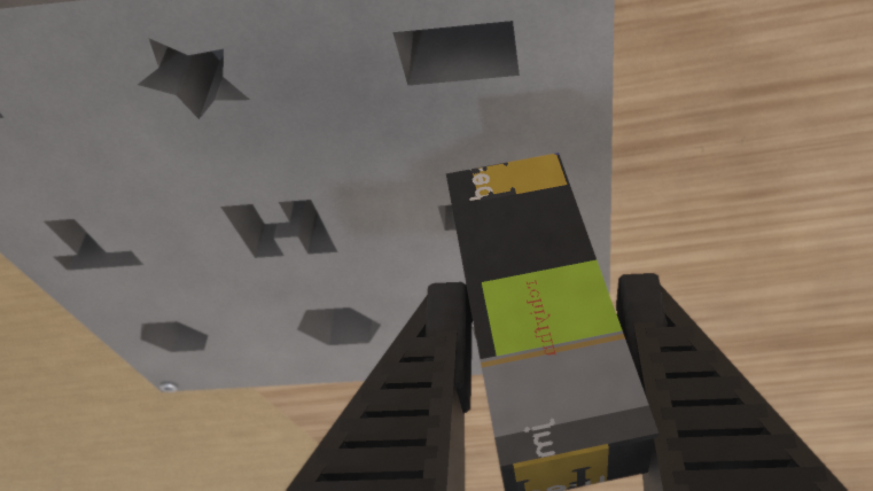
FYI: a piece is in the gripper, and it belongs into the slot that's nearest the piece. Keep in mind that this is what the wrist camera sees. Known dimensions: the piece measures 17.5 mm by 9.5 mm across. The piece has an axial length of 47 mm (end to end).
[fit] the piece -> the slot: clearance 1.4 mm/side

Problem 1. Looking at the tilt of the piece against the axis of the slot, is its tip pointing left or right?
Left
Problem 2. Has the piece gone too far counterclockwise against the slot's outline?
No
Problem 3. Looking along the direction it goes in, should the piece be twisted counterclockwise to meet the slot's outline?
Yes.
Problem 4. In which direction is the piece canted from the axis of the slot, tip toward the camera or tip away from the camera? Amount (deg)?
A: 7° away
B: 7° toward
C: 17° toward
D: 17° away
A
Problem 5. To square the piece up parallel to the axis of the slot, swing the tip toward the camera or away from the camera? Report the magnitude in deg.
Toward, 7°
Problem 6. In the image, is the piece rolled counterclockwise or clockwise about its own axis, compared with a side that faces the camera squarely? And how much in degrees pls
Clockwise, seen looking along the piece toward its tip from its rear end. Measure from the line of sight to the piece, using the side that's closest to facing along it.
Clockwise, 6°
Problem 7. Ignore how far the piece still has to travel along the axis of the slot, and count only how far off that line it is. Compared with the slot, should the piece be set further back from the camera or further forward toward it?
Further forward
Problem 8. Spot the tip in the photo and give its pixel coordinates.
(504, 183)
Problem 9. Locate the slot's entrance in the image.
(458, 54)
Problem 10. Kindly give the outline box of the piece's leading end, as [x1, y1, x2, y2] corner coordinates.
[445, 151, 559, 214]
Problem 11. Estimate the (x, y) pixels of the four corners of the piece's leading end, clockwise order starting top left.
(445, 172), (558, 151), (559, 193), (453, 214)
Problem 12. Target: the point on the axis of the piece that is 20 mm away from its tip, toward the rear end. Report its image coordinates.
(531, 283)
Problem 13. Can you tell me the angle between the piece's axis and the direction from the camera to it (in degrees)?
45°
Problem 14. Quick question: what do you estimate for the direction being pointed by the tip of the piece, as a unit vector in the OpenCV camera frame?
[-0.17, -0.69, 0.70]
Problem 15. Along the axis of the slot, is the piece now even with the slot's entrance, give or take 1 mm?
No
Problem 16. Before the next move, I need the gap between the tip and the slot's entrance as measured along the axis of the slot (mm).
24.9 mm
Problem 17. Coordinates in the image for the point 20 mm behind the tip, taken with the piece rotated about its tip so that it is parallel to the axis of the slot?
(506, 294)
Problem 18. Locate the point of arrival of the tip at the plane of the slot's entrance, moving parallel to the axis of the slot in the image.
(502, 75)
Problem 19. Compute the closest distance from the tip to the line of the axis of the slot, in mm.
9.2 mm
